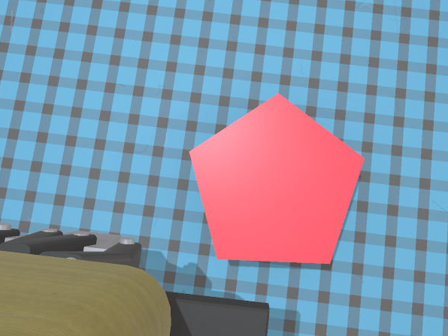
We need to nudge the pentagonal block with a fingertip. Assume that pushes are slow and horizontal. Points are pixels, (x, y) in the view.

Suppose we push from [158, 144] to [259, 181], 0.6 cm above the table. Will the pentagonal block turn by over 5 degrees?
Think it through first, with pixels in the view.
In the view, it goes mostly right.
The center of mass is at [273, 184].
The push's line passes through the center of mass.
Pushing right, through the center of mass, slides it with almost no turn.
Answer: No
